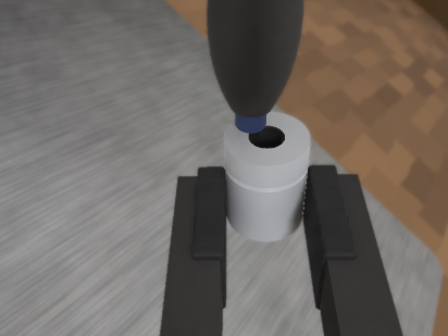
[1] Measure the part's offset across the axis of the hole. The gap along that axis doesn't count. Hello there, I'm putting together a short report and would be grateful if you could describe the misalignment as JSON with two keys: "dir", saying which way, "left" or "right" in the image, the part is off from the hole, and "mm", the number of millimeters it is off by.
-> {"dir": "left", "mm": 3}
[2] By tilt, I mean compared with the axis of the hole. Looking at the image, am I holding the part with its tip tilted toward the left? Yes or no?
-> Yes
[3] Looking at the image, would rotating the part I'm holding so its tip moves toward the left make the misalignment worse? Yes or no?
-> Yes
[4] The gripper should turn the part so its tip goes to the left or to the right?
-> So the tip goes to the right.
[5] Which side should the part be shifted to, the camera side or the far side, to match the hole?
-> The camera side, 3 mm.
